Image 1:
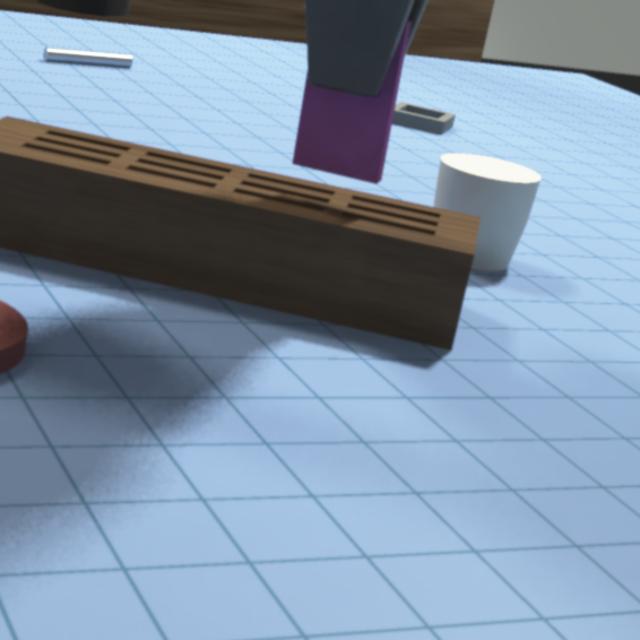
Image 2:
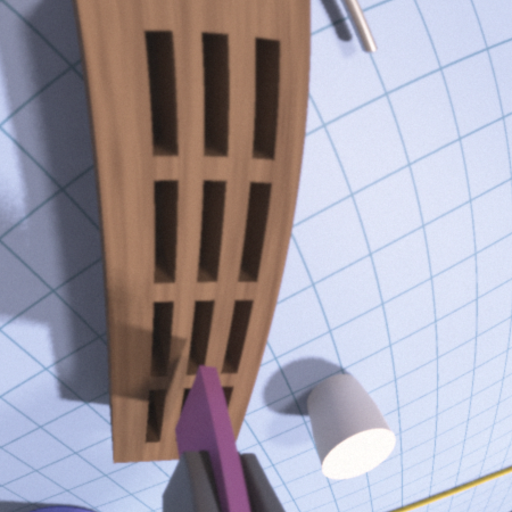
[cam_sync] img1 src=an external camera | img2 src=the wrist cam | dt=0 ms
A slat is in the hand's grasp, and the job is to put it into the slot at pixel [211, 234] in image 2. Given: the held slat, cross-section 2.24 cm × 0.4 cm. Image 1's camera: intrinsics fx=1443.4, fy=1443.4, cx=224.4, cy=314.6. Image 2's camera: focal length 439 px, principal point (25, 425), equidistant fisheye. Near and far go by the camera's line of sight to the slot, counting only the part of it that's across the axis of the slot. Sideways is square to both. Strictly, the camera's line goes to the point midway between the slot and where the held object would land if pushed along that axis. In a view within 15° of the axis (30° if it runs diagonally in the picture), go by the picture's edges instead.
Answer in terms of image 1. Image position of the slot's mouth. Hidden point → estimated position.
(180, 169)
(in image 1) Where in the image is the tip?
(336, 172)
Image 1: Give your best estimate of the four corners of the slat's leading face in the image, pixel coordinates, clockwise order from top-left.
(291, 164), (297, 161), (381, 181), (376, 184)
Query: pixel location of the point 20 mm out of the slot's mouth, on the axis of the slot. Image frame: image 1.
(192, 92)
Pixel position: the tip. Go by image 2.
(194, 399)
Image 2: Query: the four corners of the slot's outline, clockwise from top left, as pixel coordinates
(202, 179), (226, 180), (217, 282), (196, 282)
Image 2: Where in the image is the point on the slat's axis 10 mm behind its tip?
(200, 432)
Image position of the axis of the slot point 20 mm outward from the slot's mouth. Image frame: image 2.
(243, 290)
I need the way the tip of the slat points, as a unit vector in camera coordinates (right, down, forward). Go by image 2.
[0.10, -0.77, 0.63]
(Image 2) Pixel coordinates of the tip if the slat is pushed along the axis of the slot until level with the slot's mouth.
(188, 376)
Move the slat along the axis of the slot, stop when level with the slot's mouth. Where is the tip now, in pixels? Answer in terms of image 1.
(330, 202)
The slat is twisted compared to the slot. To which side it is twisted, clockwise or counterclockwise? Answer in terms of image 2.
Clockwise
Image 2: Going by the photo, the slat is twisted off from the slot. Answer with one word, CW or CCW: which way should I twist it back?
CCW
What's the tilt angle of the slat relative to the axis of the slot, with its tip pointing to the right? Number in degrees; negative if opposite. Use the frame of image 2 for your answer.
1
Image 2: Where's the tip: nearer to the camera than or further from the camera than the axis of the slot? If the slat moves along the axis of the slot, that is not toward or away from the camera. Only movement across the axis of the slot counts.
Further
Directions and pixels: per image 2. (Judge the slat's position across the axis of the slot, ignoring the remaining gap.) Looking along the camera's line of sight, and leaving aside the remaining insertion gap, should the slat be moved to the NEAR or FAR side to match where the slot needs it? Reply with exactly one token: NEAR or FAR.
NEAR
